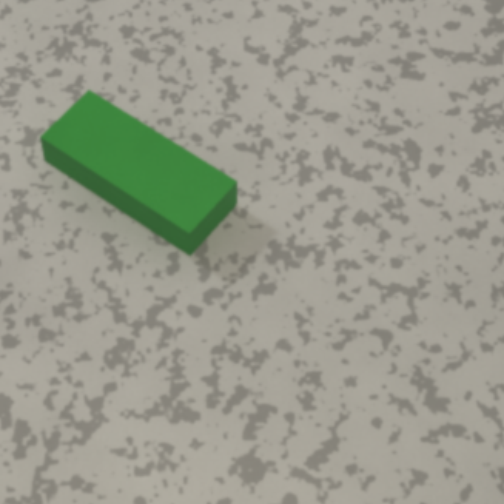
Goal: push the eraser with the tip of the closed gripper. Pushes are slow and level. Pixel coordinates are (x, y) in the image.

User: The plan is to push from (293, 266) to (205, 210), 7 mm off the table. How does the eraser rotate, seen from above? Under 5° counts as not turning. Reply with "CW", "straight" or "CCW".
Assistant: straight
